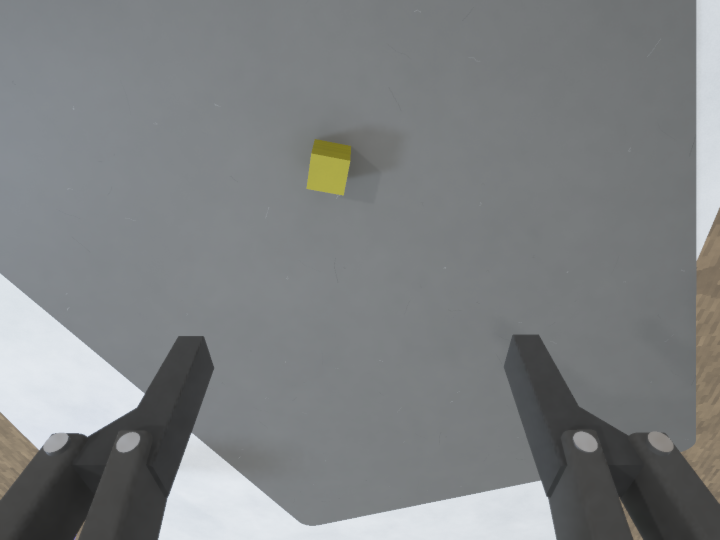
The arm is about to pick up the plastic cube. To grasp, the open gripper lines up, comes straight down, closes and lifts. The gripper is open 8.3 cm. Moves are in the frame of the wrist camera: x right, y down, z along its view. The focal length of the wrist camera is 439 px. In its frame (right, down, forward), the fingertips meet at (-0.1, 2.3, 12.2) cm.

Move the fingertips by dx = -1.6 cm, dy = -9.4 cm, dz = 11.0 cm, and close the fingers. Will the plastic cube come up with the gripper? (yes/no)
no

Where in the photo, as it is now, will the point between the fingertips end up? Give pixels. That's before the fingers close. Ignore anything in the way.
(328, 136)

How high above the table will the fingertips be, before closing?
1.1 cm

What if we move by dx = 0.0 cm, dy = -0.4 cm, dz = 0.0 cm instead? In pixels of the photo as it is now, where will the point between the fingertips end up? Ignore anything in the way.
(357, 339)

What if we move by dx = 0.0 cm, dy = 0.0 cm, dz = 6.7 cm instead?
(358, 323)

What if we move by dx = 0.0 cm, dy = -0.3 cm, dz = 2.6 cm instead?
(358, 328)

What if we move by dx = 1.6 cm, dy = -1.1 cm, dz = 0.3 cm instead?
(413, 310)
